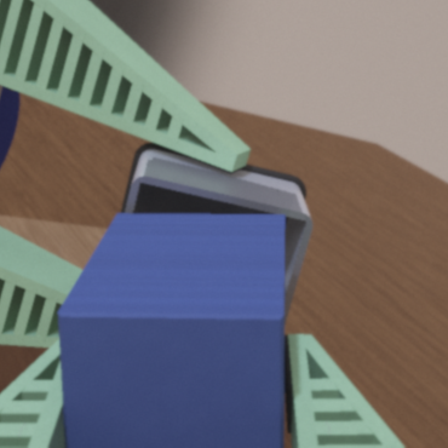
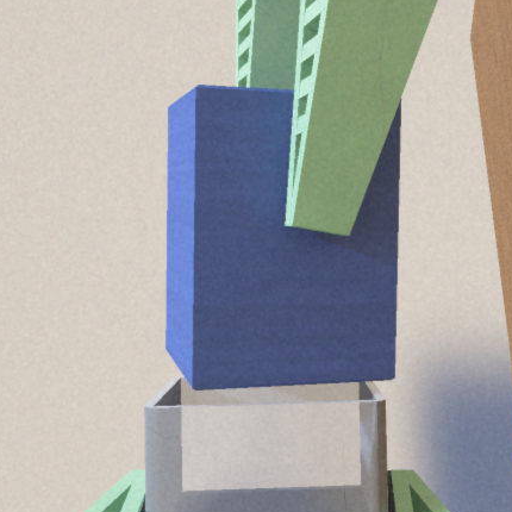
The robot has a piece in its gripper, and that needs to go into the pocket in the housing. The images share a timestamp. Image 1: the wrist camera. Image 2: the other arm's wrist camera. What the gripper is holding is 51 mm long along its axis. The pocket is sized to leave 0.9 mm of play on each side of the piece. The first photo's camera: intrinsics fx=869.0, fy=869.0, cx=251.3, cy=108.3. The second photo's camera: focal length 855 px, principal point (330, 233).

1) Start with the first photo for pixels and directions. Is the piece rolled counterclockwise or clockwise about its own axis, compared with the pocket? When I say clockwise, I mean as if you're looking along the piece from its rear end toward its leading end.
Counterclockwise
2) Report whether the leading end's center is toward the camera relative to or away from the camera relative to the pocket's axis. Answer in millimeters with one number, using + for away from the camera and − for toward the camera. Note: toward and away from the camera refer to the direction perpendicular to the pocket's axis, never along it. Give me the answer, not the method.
1
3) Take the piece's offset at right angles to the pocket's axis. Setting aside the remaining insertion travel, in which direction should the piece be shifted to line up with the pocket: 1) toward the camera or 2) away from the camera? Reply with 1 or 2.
1
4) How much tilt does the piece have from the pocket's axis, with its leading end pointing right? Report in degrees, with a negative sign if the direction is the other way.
5
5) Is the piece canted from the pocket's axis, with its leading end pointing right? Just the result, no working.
Yes
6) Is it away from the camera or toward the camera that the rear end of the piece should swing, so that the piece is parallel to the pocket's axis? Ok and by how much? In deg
1° toward
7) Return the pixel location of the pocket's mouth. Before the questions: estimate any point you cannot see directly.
(203, 280)
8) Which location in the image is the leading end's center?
(202, 291)
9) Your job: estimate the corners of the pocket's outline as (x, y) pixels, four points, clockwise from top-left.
(140, 182), (306, 221), (263, 374), (101, 339)
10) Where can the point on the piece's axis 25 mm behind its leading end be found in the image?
(190, 343)
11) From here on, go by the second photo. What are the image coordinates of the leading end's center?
(272, 365)
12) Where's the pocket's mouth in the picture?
(268, 387)
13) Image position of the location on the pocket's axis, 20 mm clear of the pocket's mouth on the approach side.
(266, 284)
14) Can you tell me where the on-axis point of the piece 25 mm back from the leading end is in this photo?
(274, 237)
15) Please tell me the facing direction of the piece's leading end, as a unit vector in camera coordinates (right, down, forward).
[-0.02, 1.00, 0.05]
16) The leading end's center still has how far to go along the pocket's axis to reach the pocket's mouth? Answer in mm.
4 mm
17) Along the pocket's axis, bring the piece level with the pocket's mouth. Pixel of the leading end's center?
(272, 387)
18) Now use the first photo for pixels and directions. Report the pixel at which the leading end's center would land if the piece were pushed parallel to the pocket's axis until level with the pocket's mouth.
(202, 284)
